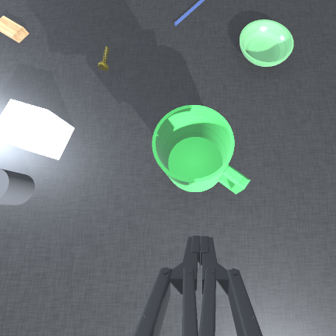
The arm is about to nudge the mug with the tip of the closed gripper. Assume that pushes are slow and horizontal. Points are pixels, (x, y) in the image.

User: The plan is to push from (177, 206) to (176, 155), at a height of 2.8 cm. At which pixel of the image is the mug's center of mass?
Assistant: (198, 158)

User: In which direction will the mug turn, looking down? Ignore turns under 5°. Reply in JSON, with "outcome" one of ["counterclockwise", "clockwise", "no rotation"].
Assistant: {"outcome": "clockwise"}
